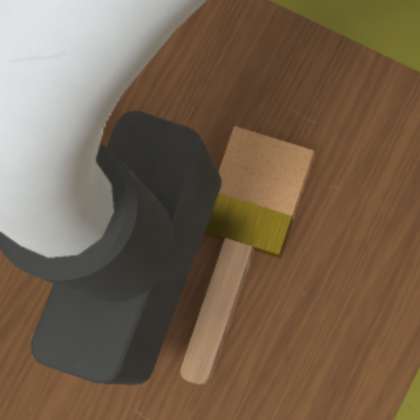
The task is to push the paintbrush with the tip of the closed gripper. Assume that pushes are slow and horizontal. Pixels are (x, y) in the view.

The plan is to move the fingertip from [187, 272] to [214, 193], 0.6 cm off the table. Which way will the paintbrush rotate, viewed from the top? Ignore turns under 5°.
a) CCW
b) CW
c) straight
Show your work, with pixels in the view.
In the view, it goes mostly up.
The center of mass is at [243, 234].
The push's line passes left of the center of mass.
Pushing up, left of the center of mass, turns it clockwise.
Answer: b
